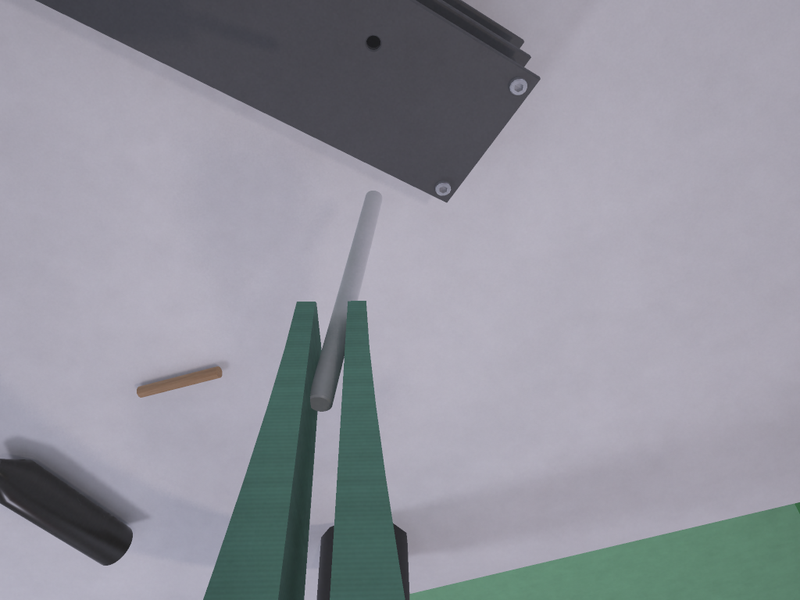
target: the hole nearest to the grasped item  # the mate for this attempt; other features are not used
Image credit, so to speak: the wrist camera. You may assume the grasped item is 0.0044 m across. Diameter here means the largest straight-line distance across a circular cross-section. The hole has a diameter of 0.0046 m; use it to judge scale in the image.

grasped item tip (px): [374, 197]
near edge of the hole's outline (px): [373, 36]
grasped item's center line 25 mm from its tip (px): [358, 256]
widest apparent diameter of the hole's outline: 14 px
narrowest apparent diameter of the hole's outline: 14 px
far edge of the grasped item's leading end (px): [374, 204]
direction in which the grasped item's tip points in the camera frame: [0.11, -0.64, 0.76]
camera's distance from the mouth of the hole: 22.2 cm
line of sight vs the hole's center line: 21°
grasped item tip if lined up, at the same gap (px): [372, 159]
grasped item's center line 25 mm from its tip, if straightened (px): [373, 260]
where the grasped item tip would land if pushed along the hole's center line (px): [374, 76]
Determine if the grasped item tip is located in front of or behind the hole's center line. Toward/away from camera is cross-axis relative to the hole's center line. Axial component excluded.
behind
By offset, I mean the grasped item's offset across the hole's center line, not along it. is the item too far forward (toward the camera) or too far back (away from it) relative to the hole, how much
too far back, 10.8 mm
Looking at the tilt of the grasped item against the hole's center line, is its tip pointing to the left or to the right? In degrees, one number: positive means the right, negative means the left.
8
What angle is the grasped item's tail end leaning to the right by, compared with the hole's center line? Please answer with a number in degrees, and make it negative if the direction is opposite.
-8
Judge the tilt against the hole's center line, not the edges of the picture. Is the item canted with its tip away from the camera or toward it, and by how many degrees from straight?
Tip away from the camera, 2°
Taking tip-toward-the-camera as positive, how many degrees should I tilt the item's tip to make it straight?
2 degrees
